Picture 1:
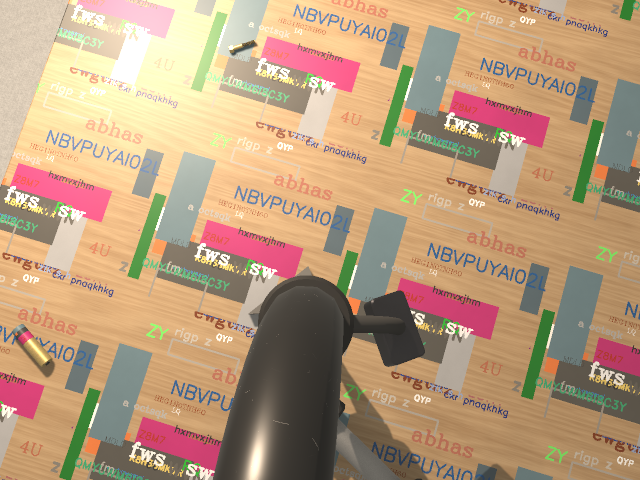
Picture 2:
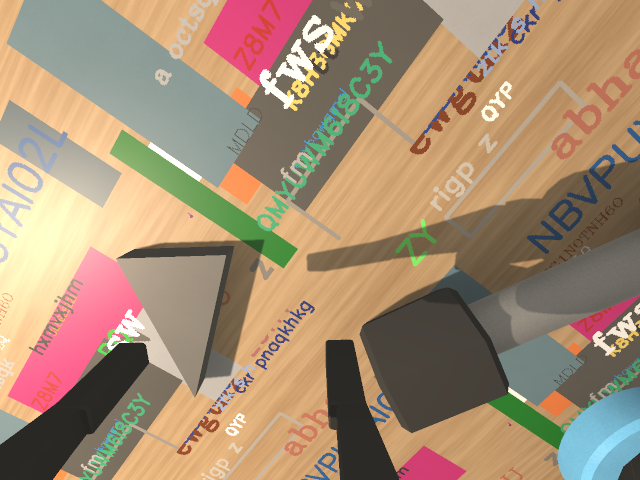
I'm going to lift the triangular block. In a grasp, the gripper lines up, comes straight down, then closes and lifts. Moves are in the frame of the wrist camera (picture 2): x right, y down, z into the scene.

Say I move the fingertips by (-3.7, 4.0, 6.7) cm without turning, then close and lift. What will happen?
It's held firmly, and lifts cleanly.

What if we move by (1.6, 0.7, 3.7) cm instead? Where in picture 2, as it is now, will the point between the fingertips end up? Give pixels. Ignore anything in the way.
(294, 336)

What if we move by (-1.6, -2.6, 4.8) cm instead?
(230, 263)
